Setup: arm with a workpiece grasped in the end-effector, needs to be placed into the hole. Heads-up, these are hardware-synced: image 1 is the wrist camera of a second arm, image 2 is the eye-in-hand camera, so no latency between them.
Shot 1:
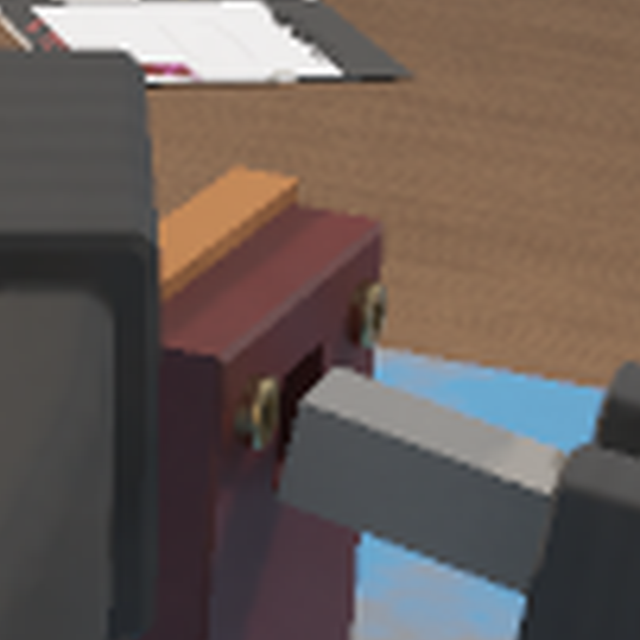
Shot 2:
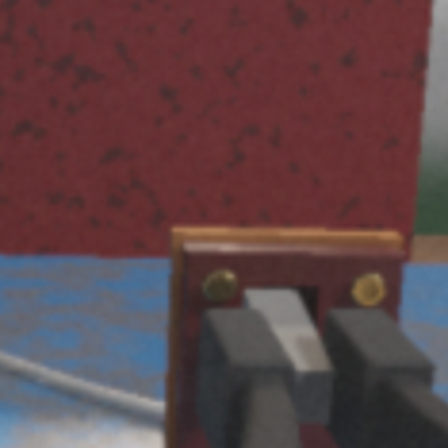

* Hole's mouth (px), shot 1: (299, 417)
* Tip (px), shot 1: (306, 431)
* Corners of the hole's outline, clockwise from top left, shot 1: (281, 378), (324, 340), (315, 454), (273, 495)
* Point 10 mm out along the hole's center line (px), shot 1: (433, 445)
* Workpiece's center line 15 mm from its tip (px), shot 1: (507, 508)
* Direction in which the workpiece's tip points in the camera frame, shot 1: [-0.90, -0.31, 0.31]
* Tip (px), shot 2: (268, 313)
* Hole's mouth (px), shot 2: (288, 314)
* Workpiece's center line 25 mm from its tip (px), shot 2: (298, 388)
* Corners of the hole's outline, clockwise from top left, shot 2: (262, 286), (319, 287), (315, 342), (258, 340)
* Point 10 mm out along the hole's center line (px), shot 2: (300, 330)
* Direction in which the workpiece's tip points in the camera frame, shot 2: [0.06, -0.38, 0.92]
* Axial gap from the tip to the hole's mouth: 0.2 cm
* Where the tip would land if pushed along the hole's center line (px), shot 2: (266, 310)
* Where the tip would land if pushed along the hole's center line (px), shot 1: (282, 427)
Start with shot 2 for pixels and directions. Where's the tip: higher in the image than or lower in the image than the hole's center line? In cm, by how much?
Higher, 0.1 cm
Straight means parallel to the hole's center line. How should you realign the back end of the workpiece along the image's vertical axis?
Tilt it up
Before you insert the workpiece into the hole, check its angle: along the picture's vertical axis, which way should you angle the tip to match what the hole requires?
Down
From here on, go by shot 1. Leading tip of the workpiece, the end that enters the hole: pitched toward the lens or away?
Toward the lens
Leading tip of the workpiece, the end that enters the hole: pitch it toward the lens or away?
Away
